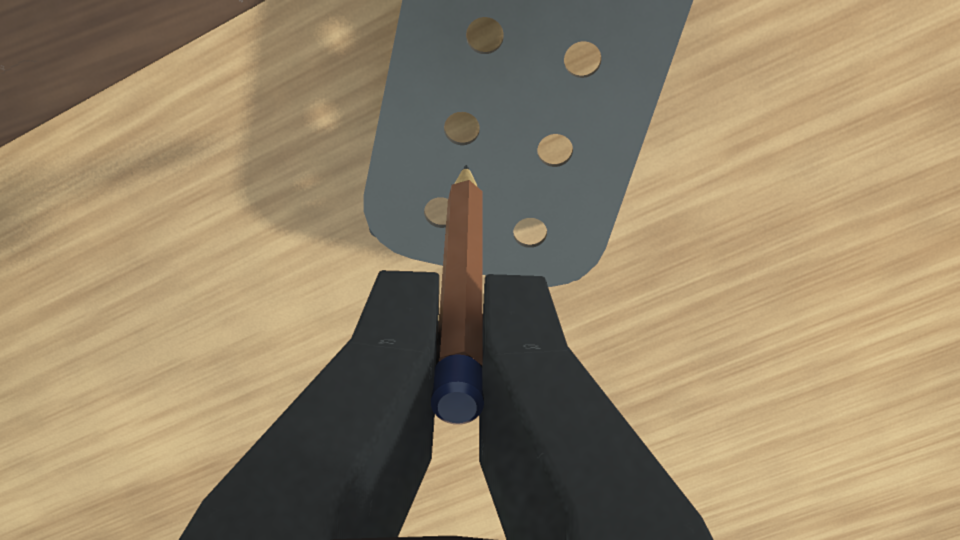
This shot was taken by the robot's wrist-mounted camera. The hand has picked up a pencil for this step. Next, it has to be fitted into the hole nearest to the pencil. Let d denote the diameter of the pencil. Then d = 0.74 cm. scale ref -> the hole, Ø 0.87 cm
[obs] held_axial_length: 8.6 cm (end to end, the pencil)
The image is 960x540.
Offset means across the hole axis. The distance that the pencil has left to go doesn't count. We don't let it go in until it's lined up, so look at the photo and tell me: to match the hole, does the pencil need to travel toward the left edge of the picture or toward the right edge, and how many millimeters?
Toward the left edge, 1.8 mm
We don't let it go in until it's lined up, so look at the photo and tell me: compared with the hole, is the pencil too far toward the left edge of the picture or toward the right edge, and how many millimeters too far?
Toward the right edge, 1.8 mm
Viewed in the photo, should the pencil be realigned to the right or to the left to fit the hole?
Left
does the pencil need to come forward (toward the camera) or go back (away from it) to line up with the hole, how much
back, 1.5 mm
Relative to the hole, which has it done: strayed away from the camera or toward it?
toward
